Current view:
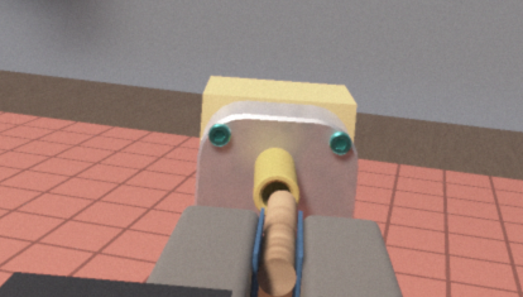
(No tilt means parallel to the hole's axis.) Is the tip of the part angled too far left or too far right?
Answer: Too far right

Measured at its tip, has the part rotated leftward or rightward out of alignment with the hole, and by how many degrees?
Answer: Rightward, 3°

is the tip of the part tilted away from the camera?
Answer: yes

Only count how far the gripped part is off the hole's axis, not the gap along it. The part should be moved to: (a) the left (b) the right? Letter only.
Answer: a

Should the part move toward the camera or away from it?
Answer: away
